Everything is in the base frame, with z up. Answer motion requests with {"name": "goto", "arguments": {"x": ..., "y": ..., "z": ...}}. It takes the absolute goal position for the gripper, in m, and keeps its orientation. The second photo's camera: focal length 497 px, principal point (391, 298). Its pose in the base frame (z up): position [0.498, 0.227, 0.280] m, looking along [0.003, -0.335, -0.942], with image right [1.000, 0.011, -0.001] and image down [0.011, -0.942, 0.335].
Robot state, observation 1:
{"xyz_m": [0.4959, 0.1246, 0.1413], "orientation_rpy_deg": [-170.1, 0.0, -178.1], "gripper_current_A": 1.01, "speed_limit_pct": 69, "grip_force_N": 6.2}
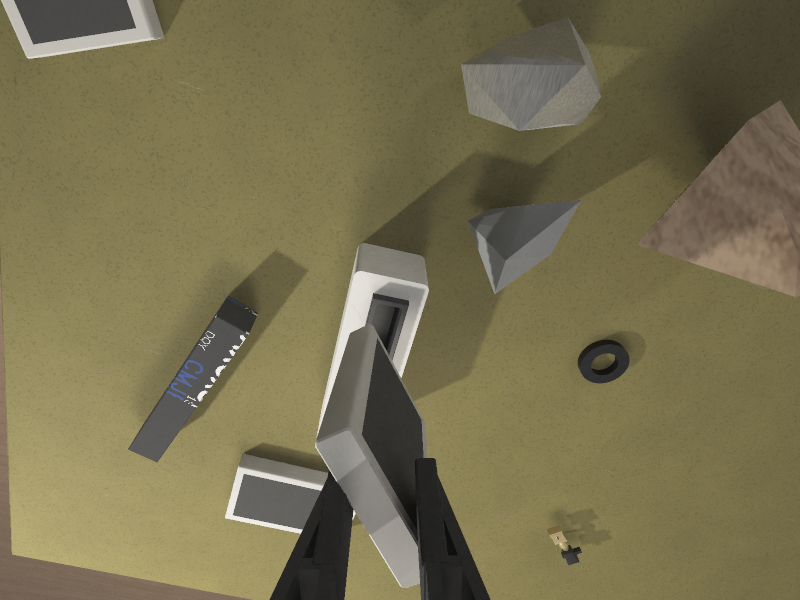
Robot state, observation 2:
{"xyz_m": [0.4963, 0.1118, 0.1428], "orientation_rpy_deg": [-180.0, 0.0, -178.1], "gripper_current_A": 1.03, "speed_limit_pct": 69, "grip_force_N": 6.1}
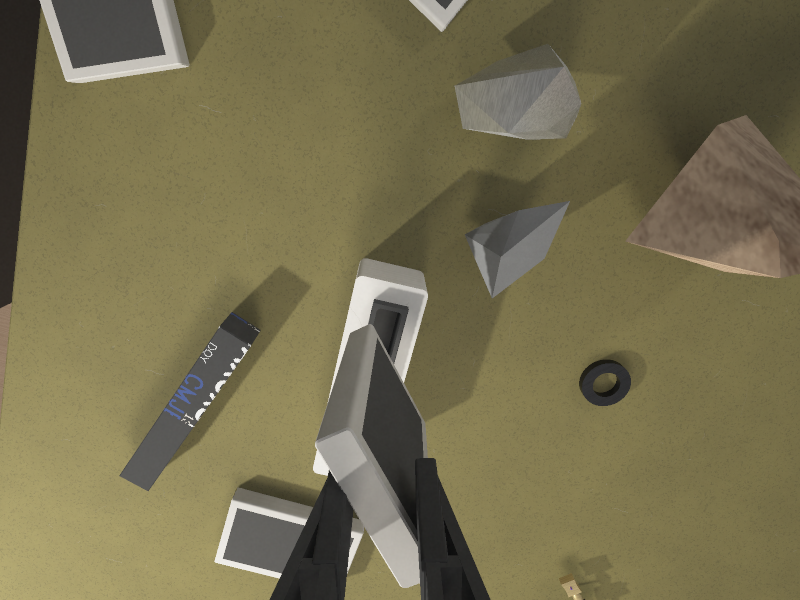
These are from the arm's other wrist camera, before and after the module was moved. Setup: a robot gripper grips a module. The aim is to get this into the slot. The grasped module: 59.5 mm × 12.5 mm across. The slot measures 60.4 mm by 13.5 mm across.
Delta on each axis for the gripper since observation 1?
[0.0004, -0.0128, 0.0015]
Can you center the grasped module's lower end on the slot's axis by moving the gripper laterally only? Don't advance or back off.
{"name": "goto", "arguments": {"x": 0.4901, "y": 0.1078, "z": 0.1428}}
